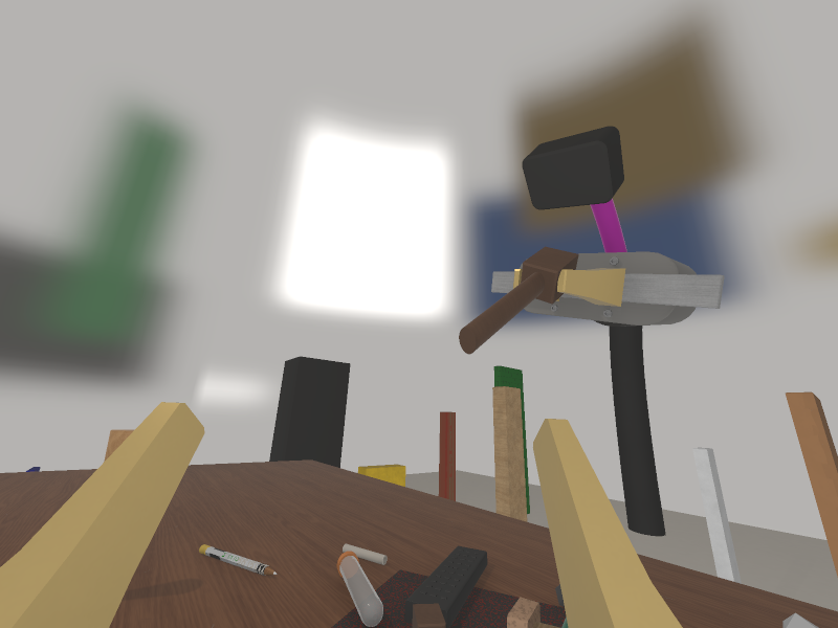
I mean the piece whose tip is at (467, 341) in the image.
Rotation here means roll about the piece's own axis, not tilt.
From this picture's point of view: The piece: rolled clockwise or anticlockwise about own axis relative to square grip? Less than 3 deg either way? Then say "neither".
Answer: Clockwise
